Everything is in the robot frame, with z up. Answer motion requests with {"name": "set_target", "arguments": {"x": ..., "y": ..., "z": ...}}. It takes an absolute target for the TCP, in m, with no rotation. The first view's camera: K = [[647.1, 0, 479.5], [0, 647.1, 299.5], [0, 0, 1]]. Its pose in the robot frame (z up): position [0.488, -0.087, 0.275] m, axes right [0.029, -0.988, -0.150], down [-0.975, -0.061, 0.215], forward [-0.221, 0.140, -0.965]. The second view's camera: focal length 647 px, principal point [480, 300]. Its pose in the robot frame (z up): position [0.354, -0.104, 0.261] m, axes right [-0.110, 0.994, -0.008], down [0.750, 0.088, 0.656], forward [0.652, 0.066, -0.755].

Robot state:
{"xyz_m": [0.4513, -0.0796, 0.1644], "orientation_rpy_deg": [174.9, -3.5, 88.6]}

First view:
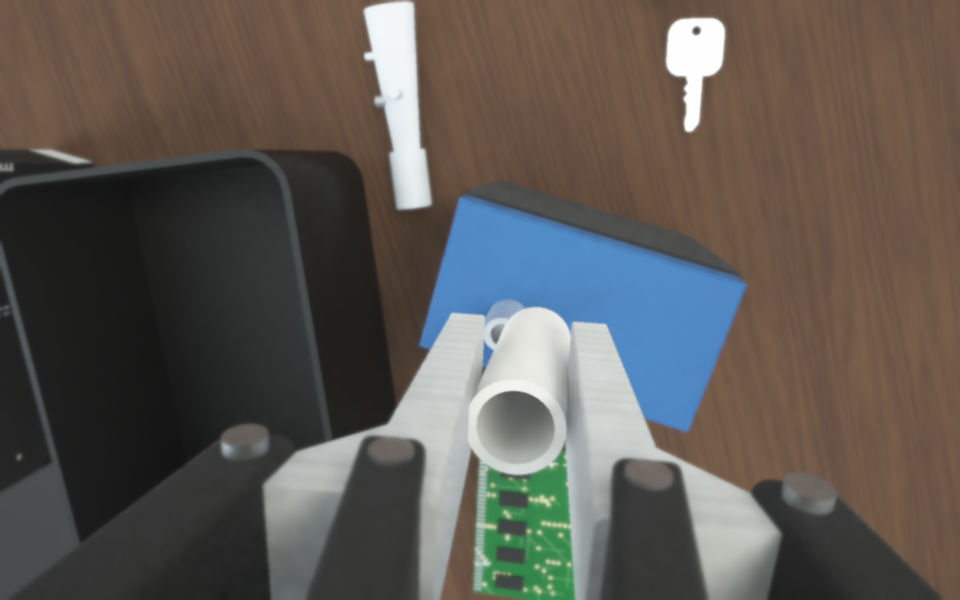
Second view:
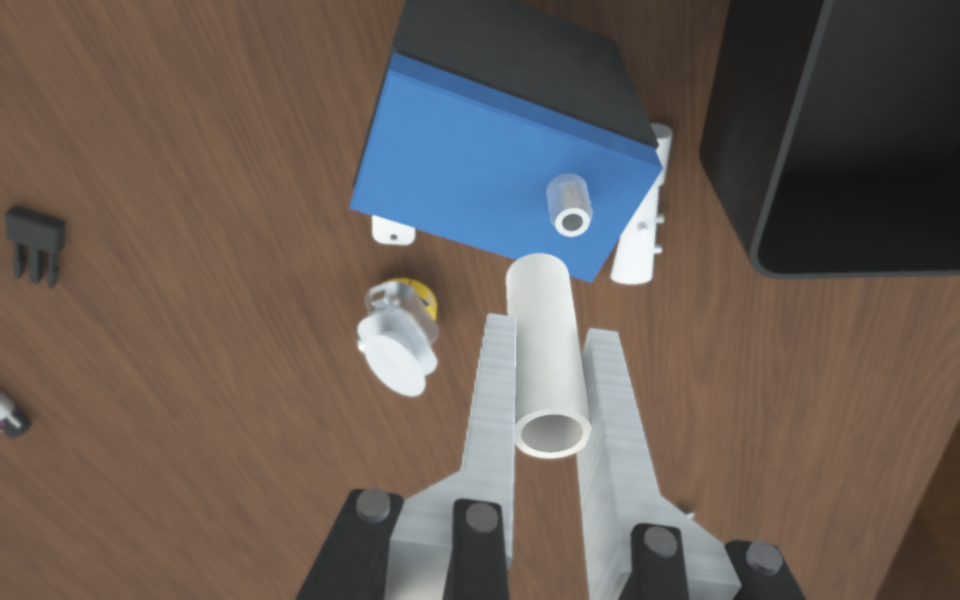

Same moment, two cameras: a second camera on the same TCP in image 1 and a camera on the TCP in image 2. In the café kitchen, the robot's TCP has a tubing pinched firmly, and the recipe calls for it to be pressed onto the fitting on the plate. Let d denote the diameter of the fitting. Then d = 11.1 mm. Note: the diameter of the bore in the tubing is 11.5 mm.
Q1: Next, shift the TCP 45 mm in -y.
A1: {"name": "set_target", "arguments": {"x": 0.4513, "y": -0.1246, "z": 0.1644}}

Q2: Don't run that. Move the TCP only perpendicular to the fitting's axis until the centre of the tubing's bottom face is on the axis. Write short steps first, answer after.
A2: Now at [0.4513, -0.0796, 0.1644]
Move by [-0.0045, 0.0095, 0.0000]
x: 0.4513 - 0.0045 = 0.4468
y: -0.0796 + 0.0095 = -0.0701
z: 0.1644 + 0.0000 = 0.1644
=> {"name": "set_target", "arguments": {"x": 0.4468, "y": -0.0701, "z": 0.1644}}
